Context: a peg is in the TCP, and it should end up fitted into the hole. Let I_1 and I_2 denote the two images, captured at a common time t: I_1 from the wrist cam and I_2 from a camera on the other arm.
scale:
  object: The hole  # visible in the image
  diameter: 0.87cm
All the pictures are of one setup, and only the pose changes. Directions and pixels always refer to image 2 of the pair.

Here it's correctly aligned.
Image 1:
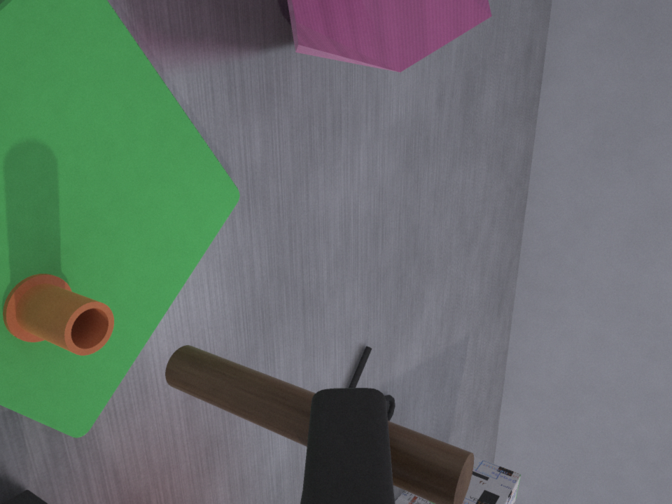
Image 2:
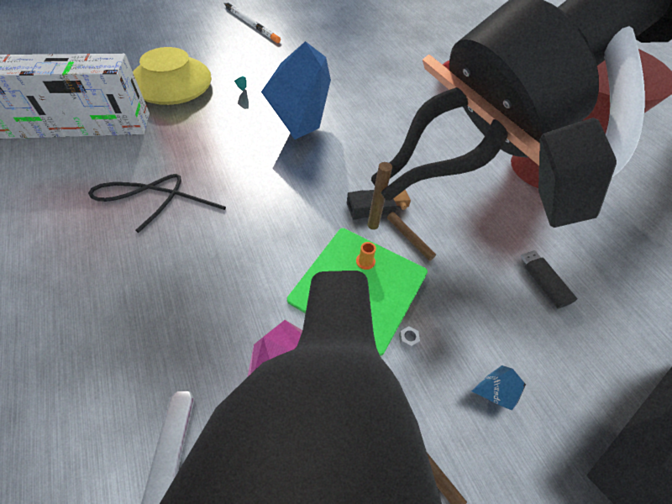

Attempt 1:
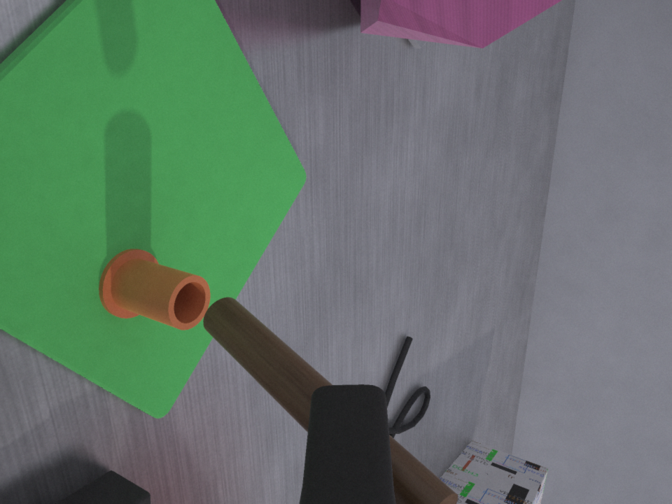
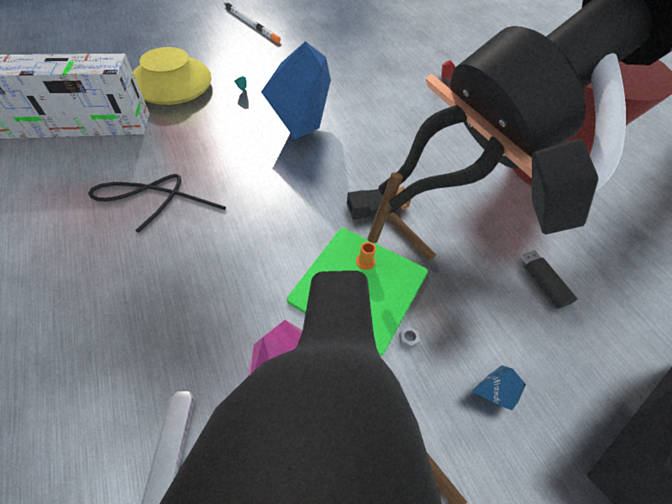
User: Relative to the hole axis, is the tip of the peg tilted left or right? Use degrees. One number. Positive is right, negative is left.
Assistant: -7.2
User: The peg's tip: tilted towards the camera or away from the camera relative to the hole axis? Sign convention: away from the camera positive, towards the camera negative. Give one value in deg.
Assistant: -17.6
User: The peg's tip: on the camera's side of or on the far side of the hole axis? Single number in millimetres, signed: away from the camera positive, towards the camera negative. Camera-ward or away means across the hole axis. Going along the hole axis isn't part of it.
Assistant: 0
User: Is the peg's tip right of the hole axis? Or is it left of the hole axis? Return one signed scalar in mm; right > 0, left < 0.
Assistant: 2
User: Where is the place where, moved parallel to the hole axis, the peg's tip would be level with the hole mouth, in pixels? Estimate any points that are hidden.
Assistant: (370, 247)
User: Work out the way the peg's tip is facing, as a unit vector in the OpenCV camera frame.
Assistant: [-0.23, 0.75, 0.62]

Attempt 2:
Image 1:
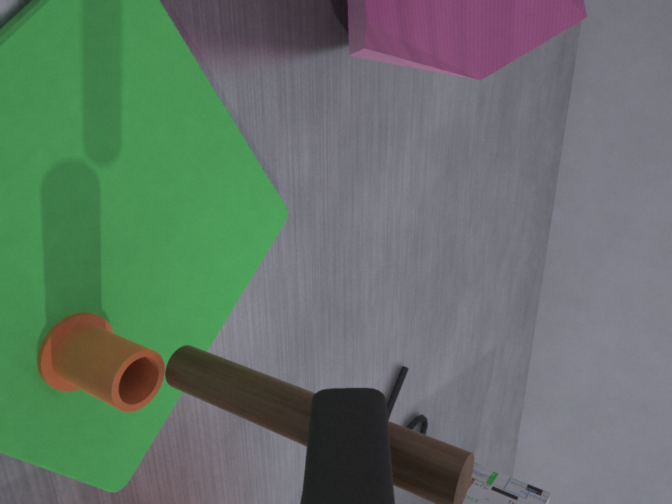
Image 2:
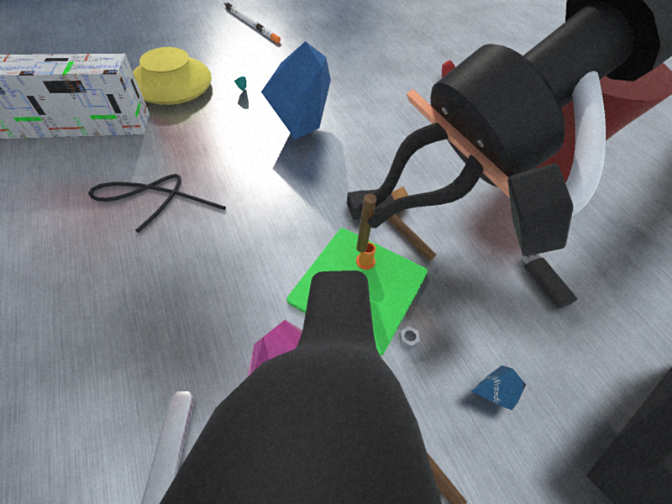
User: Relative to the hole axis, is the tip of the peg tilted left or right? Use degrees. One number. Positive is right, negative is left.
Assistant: 0.3
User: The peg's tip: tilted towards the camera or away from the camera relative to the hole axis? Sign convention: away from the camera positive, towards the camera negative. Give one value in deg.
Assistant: 0.6
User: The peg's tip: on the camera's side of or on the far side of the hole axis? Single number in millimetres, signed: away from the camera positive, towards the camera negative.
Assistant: -4
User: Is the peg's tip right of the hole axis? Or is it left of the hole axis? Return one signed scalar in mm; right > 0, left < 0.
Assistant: -5
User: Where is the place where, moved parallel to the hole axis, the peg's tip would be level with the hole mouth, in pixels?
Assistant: (361, 251)
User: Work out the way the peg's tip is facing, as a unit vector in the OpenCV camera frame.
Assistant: [-0.04, 0.56, 0.83]
